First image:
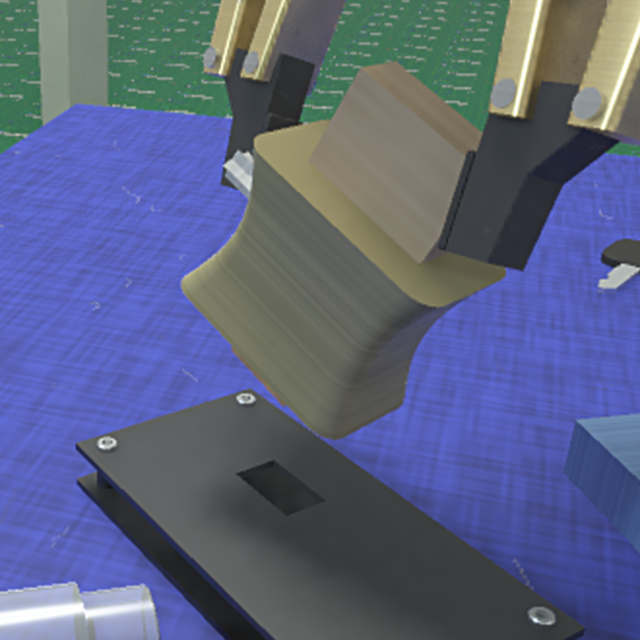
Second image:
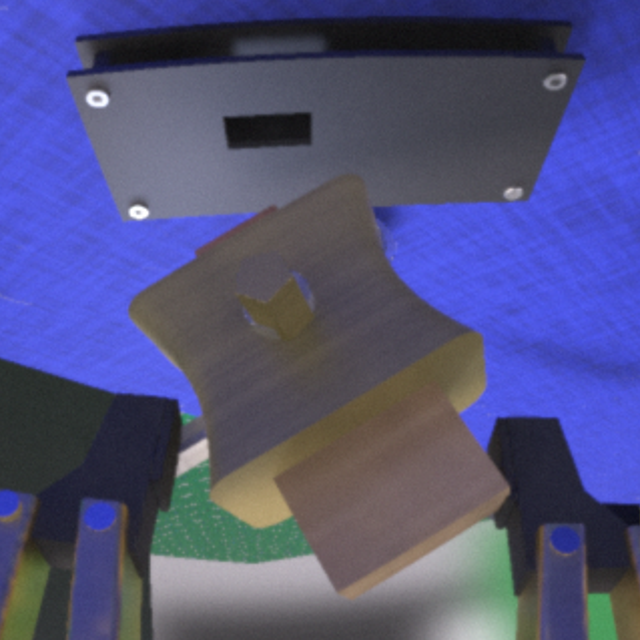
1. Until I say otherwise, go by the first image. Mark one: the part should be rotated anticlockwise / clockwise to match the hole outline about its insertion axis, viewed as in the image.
clockwise
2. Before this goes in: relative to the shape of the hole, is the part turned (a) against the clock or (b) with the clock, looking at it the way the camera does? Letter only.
a
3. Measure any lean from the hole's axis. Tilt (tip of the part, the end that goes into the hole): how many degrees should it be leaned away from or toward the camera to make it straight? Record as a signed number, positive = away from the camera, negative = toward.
-14°
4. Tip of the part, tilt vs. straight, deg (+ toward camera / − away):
-14°
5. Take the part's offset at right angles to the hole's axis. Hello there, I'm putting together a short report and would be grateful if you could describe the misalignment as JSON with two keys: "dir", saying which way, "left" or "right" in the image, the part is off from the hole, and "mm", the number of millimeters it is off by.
{"dir": "left", "mm": 4}
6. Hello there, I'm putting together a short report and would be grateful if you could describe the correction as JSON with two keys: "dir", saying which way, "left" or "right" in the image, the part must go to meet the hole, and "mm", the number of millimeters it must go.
{"dir": "right", "mm": 4}
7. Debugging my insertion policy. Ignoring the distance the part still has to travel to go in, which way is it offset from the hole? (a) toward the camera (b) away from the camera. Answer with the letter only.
b
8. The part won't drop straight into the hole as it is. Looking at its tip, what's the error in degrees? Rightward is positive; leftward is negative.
-22°
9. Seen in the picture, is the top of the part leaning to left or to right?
right
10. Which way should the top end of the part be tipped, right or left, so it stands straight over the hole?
It should be tipped left.
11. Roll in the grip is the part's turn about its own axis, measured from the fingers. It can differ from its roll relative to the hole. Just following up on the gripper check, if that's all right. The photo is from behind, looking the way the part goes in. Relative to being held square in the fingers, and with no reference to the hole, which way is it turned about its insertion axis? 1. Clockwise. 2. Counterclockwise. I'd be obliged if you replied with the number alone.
2
